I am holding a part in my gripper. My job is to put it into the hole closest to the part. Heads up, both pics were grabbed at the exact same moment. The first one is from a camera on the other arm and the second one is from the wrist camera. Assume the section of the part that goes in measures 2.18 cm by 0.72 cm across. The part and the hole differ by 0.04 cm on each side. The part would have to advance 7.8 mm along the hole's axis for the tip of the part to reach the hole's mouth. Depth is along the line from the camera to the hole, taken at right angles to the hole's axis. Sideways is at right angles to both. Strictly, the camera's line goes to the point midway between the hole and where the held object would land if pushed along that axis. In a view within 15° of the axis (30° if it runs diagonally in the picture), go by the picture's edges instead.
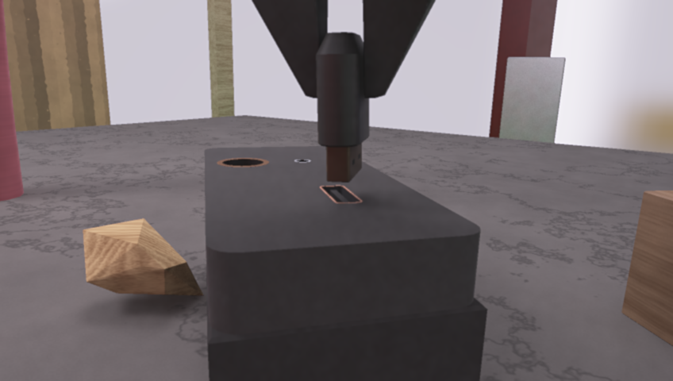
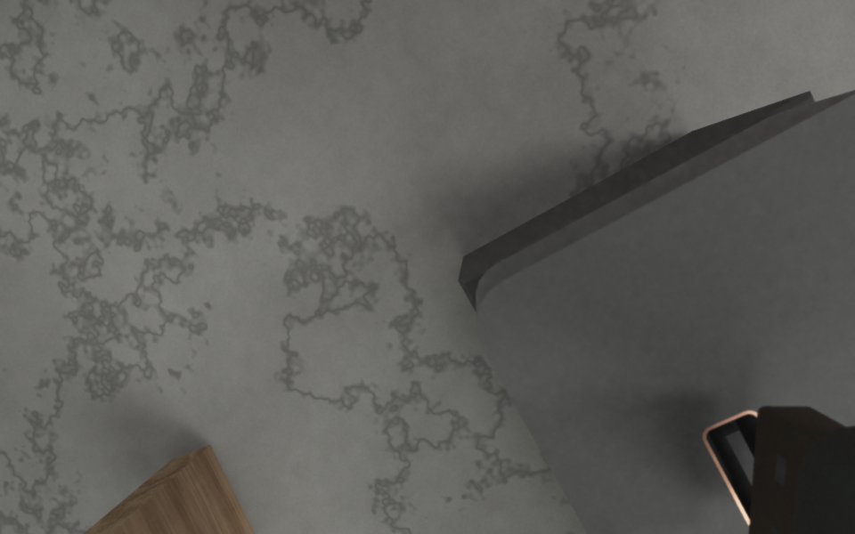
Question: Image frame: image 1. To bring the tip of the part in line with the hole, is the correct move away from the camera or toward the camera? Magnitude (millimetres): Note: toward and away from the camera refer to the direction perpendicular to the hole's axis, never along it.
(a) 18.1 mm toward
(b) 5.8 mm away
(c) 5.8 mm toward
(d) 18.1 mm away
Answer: b
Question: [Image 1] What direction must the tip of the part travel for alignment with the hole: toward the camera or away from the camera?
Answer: Away
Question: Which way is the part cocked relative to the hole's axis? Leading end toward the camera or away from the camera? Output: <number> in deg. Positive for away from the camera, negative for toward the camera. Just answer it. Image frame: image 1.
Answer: 1
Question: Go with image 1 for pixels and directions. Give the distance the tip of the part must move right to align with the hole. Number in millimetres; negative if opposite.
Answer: -1.6
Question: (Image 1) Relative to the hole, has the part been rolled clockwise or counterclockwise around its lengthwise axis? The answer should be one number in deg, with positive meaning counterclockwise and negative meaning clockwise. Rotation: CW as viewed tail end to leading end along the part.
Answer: -28
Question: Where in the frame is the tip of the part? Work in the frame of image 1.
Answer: x=345, y=174
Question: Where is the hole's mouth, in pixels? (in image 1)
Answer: x=339, y=193
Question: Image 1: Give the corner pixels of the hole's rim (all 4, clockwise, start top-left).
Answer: x=320, y=186, x=341, y=185, x=361, y=202, x=337, y=203
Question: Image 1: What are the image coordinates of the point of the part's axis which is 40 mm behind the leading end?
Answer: x=344, y=41
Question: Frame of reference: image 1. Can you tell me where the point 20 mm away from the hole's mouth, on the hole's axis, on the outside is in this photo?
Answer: x=341, y=133
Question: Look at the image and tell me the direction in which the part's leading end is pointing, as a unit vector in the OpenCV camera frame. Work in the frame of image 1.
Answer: [0.01, 0.97, 0.25]
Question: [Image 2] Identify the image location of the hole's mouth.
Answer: x=760, y=483
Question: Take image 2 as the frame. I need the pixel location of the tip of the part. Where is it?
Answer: x=778, y=482
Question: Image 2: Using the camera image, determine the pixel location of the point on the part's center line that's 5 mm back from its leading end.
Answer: x=808, y=507
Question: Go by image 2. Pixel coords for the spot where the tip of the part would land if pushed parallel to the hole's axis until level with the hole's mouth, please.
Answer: x=744, y=451
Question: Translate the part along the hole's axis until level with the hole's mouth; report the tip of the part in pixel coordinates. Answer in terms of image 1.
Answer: x=344, y=198
